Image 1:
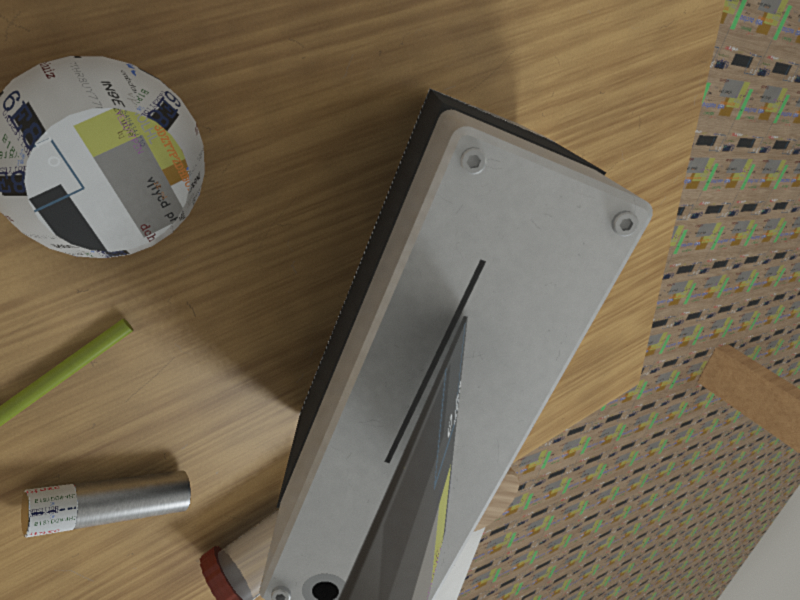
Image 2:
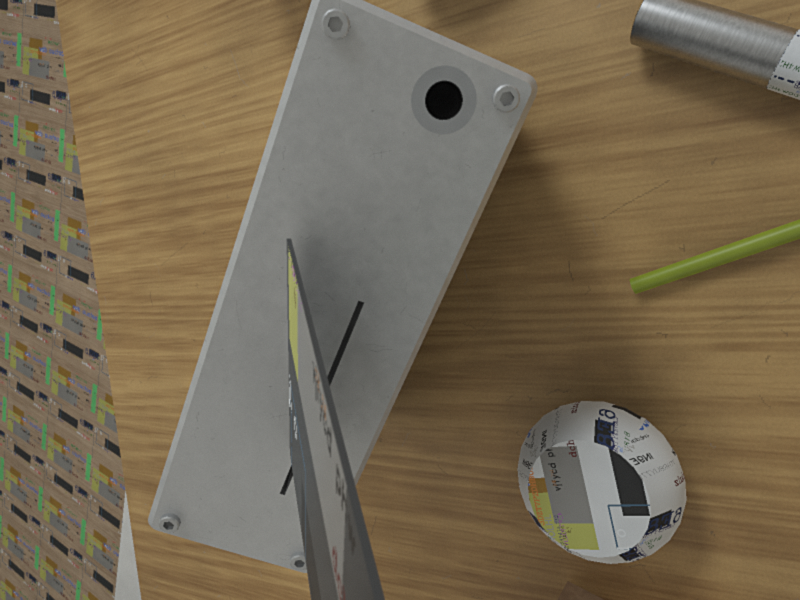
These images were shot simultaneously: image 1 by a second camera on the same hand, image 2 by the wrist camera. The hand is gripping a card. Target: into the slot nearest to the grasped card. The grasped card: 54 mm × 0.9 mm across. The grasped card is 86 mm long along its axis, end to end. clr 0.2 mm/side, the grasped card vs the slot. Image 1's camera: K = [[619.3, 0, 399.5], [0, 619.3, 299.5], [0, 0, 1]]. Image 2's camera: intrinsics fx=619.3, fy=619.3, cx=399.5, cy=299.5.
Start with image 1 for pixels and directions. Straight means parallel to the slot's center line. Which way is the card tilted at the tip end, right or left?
Right

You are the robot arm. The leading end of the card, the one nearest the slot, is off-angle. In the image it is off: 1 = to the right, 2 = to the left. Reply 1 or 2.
1

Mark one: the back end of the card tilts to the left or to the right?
left

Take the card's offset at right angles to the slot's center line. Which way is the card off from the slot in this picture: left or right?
right

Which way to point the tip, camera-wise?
Toward the camera.

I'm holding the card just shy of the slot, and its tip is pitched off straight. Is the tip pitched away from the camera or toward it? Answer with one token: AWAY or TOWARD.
AWAY

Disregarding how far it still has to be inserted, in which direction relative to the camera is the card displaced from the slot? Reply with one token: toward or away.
away

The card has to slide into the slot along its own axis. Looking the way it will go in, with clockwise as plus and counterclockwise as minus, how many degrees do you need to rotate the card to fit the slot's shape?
+19°

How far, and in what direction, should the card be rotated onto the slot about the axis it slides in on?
19 degrees clockwise

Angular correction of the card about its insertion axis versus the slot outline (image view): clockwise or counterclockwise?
clockwise
